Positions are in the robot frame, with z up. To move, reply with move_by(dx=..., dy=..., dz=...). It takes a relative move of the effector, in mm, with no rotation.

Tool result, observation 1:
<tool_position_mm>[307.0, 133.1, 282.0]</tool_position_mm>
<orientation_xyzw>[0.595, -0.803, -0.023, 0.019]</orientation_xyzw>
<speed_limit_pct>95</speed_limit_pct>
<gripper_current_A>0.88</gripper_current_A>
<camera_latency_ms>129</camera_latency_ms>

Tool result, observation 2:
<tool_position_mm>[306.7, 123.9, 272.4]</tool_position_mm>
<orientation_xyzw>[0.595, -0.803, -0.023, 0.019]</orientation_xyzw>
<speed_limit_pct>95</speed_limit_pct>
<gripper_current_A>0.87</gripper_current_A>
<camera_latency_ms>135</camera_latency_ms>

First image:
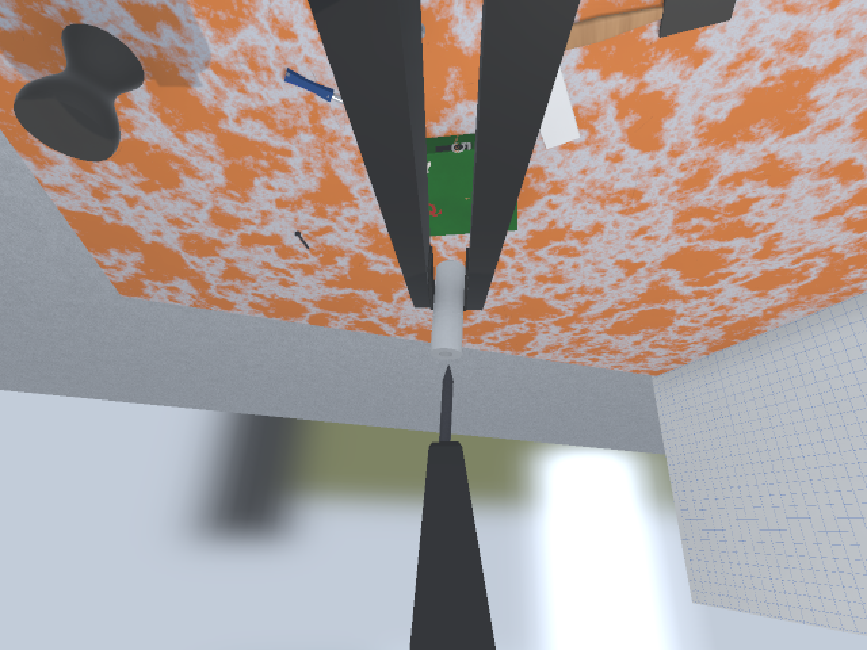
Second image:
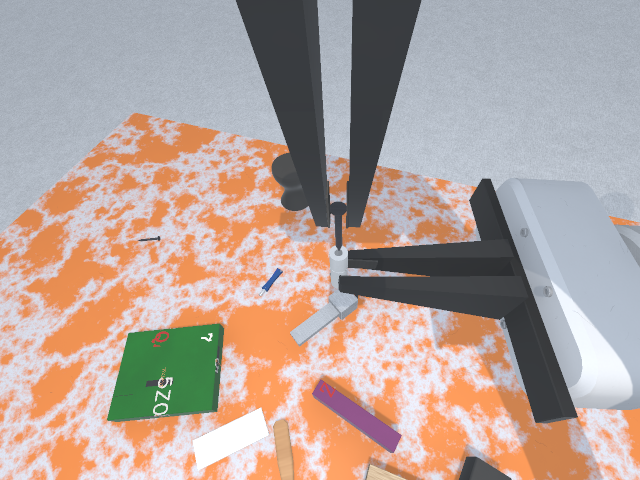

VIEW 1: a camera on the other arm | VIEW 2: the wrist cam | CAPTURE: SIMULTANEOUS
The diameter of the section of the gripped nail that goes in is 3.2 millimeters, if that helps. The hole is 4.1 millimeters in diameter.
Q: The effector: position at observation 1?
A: [307.0, 133.1, 282.0]
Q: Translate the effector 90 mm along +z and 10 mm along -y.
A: move_by(dx=0.0, dy=-10.0, dz=90.0)
